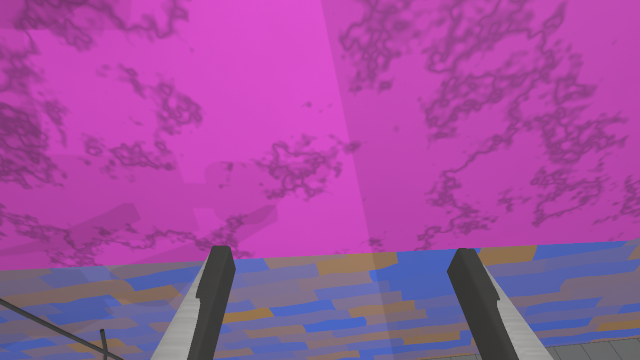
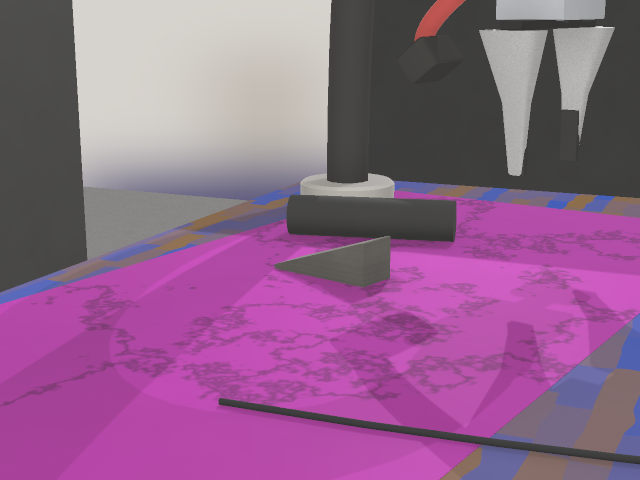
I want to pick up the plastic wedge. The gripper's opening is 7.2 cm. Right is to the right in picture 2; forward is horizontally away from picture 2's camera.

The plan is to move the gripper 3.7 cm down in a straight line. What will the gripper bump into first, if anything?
Nothing
